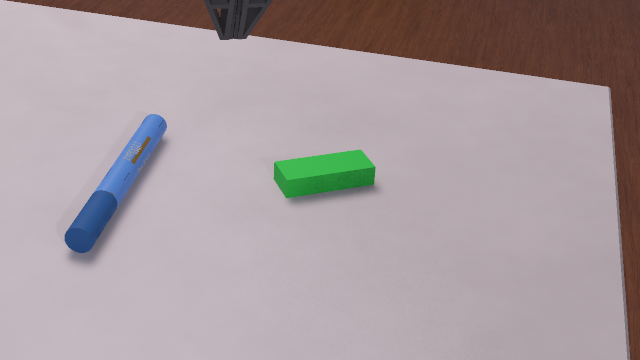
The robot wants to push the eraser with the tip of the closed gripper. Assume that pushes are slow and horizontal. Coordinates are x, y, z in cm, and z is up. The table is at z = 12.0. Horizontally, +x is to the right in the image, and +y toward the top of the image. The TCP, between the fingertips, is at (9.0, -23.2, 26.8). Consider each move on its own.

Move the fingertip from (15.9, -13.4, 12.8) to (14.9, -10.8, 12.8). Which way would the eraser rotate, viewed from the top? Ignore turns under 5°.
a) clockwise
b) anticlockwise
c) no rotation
b

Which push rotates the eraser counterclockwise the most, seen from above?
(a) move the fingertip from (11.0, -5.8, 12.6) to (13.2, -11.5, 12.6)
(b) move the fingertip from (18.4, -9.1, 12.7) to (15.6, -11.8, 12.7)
(a)

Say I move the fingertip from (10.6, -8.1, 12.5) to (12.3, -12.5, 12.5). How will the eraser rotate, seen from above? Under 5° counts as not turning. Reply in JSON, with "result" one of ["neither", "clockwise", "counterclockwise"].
{"result": "counterclockwise"}

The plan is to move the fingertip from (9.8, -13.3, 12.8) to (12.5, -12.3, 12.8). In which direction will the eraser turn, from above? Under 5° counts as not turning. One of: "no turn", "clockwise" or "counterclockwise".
counterclockwise
